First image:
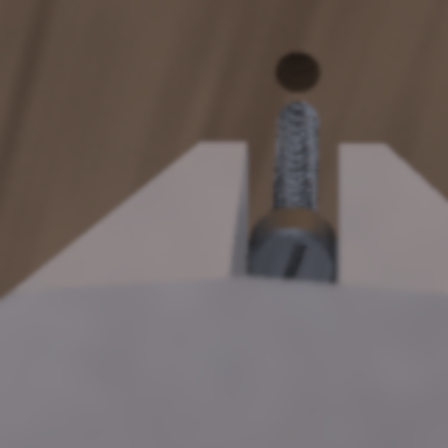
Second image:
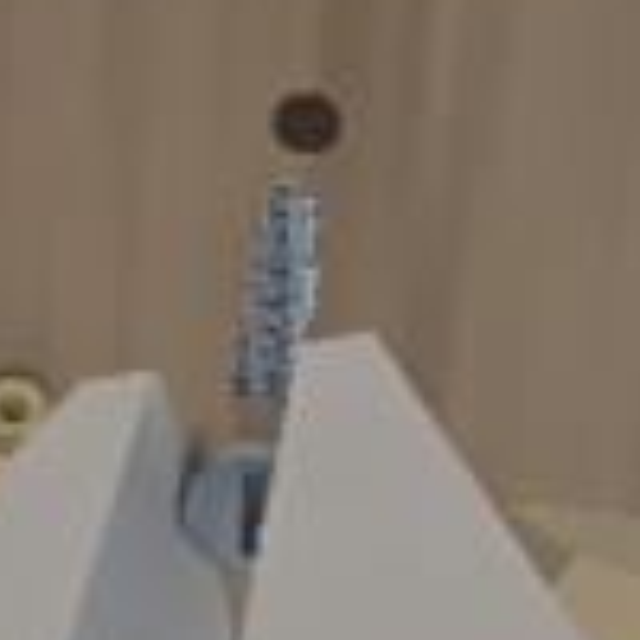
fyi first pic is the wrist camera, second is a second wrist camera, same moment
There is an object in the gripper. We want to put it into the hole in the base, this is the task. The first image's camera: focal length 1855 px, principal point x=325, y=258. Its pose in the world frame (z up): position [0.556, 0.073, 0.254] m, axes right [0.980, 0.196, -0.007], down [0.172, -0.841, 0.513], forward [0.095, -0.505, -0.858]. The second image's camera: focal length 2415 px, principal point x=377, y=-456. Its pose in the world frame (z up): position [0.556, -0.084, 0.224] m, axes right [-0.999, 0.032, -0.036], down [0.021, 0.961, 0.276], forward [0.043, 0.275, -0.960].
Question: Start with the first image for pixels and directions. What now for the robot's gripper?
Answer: It's lined up and straight, so slide it straight in.
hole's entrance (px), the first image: x=297, y=72
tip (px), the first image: x=298, y=118
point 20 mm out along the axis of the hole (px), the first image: x=293, y=166
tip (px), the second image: x=291, y=207
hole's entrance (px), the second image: x=306, y=123
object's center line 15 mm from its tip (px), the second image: x=272, y=356
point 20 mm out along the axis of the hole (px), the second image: x=283, y=301
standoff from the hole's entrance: 10.1 mm
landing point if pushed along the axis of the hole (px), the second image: x=302, y=123
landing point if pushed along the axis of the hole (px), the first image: x=300, y=73
